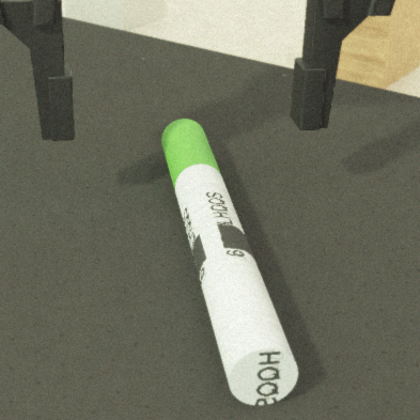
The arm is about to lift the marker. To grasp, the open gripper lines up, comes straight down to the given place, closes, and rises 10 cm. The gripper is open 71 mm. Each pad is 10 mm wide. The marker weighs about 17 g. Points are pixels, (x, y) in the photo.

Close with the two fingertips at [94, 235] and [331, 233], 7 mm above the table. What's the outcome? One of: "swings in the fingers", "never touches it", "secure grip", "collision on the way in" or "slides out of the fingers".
secure grip
